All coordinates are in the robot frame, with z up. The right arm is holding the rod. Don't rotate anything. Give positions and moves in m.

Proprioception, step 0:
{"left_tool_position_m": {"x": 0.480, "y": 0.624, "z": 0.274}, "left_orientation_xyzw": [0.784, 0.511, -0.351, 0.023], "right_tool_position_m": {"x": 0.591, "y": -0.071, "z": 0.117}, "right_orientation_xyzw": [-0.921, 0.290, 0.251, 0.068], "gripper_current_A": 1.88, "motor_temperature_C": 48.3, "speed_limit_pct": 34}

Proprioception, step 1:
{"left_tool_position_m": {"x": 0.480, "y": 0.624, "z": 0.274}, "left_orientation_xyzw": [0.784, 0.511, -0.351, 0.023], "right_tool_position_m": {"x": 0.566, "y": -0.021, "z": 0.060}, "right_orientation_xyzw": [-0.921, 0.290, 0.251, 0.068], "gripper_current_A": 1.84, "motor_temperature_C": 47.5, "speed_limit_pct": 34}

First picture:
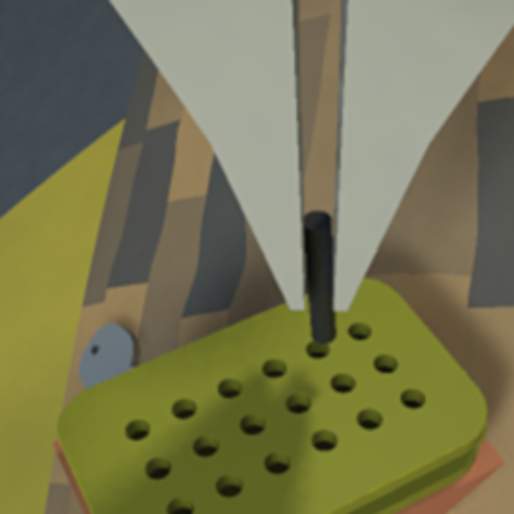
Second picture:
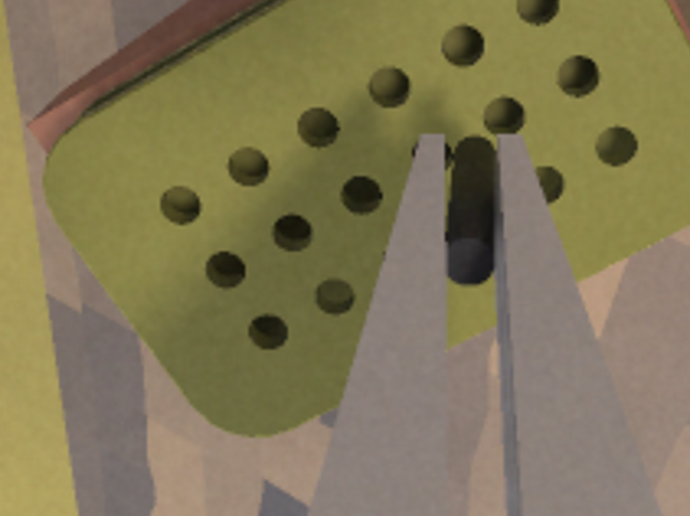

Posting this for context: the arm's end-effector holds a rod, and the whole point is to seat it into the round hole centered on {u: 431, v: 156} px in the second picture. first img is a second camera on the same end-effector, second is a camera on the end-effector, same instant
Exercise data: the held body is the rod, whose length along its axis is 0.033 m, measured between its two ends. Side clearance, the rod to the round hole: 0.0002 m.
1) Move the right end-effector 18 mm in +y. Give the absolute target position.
{"x": 0.566, "y": -0.003, "z": 0.060}
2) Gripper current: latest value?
1.84 A
